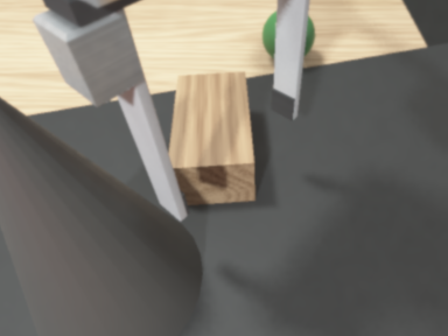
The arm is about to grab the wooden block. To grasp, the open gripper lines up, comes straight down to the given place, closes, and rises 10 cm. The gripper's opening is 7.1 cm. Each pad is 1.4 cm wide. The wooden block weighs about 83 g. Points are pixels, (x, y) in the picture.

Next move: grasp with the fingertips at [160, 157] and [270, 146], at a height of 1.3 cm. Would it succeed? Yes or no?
Yes
